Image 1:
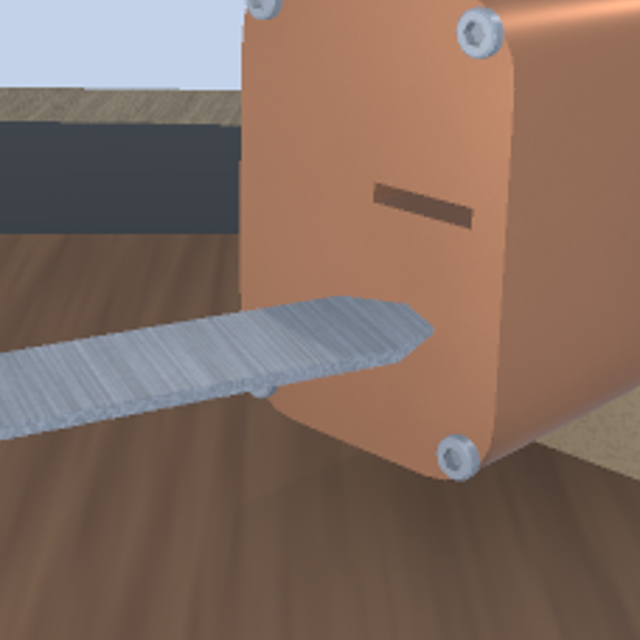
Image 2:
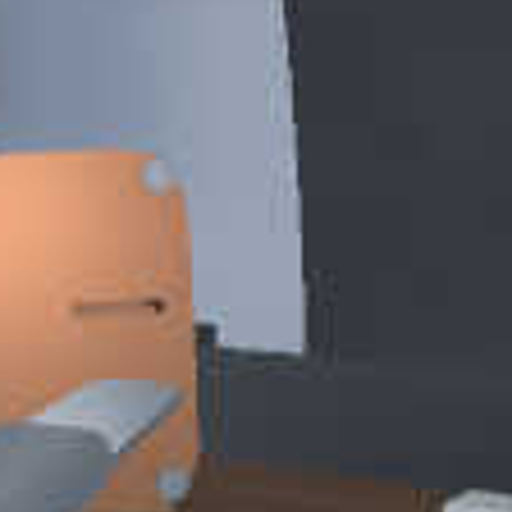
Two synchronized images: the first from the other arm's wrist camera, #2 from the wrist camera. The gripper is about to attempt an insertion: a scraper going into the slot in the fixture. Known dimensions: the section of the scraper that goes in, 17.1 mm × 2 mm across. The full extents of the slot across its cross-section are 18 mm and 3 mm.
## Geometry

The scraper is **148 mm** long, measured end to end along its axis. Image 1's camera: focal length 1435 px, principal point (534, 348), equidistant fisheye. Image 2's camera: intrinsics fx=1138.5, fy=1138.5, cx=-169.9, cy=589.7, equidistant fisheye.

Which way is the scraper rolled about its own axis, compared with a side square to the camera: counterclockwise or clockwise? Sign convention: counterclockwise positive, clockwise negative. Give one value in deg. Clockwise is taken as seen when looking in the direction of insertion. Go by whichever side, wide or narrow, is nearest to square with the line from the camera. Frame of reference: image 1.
-30
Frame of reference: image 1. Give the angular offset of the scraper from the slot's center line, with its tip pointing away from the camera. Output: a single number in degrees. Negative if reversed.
-17
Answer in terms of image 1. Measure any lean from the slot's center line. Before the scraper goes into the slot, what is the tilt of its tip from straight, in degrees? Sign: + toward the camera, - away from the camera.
+17°
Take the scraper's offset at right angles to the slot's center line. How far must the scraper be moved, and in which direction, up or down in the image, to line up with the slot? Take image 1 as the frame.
14.8 mm up
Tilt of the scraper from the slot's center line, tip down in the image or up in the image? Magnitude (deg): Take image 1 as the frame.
Down, 8 degrees
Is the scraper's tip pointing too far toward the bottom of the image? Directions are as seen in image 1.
Yes
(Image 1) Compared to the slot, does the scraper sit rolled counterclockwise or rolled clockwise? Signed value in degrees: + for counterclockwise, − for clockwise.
-6
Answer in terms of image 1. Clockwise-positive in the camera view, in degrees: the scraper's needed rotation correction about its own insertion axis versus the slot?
-6°
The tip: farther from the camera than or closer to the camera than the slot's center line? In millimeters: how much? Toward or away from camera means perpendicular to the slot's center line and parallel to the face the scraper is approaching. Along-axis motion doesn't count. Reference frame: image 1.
Farther, 2.8 mm
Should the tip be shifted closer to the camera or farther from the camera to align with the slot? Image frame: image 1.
Closer
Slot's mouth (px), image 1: (421, 205)
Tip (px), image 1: (419, 318)
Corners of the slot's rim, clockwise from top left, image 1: (374, 182), (472, 208), (471, 229), (373, 202)
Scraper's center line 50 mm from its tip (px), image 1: (70, 382)
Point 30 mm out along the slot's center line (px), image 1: (262, 250)
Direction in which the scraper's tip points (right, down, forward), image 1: [0.82, -0.16, 0.54]
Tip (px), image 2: (145, 384)
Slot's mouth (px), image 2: (118, 308)
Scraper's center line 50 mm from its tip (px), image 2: (79, 434)
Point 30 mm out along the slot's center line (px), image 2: (136, 321)
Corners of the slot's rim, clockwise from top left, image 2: (71, 303), (163, 298), (164, 314), (72, 318)
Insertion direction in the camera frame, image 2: [0.15, -0.31, 0.94]
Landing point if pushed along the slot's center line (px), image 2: (142, 381)
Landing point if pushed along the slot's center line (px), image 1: (439, 311)
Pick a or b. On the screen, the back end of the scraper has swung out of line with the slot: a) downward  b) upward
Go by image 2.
a
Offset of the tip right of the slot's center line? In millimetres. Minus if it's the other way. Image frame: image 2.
+5.5
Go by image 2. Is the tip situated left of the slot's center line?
No
